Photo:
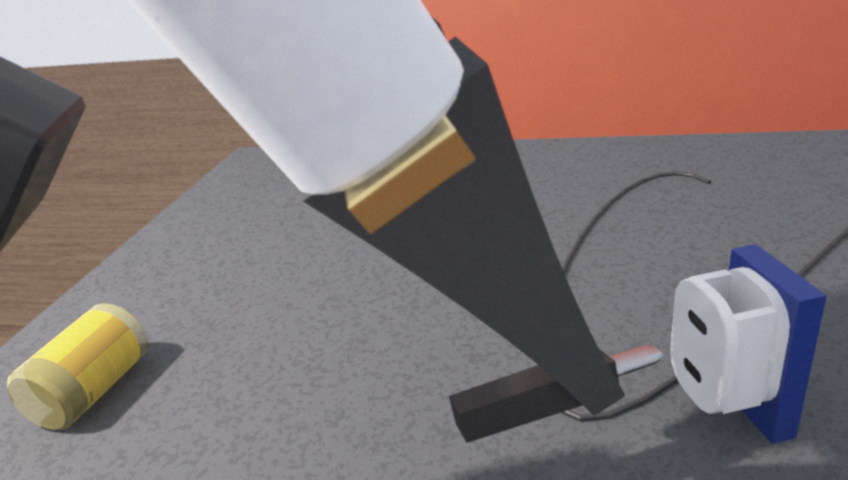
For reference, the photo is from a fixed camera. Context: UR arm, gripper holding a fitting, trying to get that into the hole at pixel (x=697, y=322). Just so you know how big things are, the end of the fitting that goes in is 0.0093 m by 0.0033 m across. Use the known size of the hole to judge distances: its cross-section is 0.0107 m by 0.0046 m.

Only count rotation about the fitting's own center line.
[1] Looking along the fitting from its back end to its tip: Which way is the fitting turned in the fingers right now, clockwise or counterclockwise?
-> counterclockwise

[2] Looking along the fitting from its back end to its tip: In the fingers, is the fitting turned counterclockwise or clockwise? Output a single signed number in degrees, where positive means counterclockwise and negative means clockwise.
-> 15.4

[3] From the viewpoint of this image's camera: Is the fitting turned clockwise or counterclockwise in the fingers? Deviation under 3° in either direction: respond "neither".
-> counterclockwise

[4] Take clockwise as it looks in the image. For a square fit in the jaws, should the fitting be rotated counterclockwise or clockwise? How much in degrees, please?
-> clockwise, 15.4°
